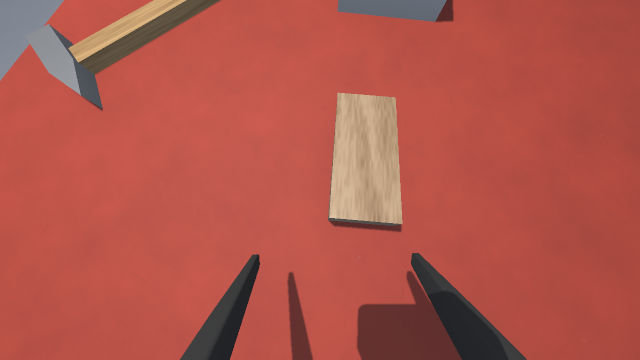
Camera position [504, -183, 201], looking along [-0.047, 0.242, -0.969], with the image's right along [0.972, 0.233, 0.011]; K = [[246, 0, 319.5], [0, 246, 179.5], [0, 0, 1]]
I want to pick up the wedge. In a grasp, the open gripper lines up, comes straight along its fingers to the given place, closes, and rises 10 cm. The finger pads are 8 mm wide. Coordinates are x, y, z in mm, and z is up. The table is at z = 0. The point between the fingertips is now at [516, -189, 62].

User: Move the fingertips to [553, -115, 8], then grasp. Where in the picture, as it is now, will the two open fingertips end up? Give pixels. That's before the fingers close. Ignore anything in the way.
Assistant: [344, 173] and [444, 172]

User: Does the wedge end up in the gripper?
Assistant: No
